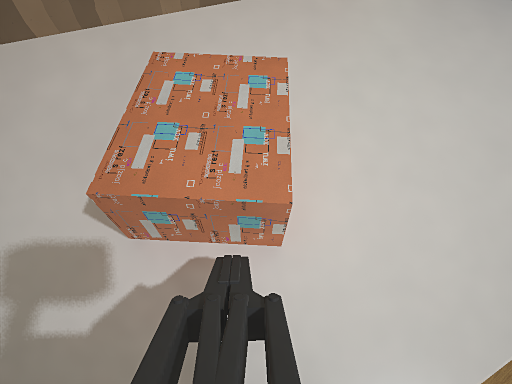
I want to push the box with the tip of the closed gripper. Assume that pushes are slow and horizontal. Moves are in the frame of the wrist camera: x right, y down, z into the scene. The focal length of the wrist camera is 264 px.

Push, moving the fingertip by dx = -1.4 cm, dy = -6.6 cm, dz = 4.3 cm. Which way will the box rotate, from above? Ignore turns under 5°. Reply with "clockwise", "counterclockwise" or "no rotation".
no rotation

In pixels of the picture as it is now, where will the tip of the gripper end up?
(219, 169)

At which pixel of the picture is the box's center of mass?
(213, 142)

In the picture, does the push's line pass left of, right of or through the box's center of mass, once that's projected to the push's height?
Through it

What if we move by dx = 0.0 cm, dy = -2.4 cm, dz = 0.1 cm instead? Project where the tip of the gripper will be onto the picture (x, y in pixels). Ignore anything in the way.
(232, 230)

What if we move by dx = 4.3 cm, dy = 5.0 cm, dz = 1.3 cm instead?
(297, 336)

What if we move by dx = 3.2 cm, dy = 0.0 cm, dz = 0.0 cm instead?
(282, 268)
